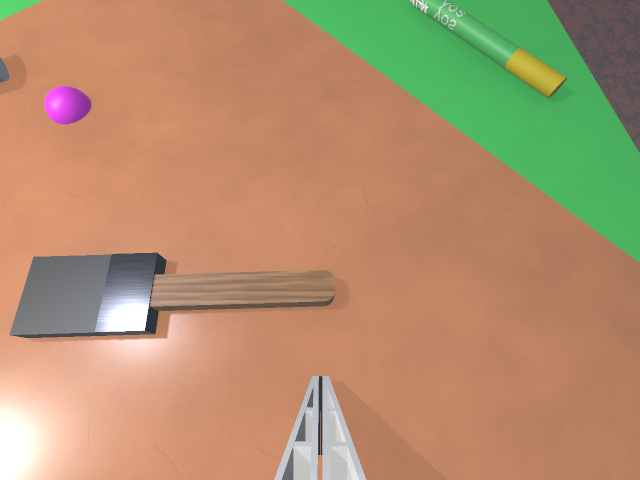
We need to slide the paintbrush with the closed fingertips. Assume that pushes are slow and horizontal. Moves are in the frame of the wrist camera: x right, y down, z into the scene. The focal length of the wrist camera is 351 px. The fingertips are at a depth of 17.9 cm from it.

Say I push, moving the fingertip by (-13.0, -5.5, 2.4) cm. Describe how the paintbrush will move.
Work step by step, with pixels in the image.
The push goes from (320, 392) to (95, 278).
In the image, it goes mostly left.
The center of mass is at (154, 293).
The push's line passes below the center of mass.
Pushing left, below the center of mass, turns it clockwise.
Answer: It slides, and turns clockwise by about 15° (seen from above).
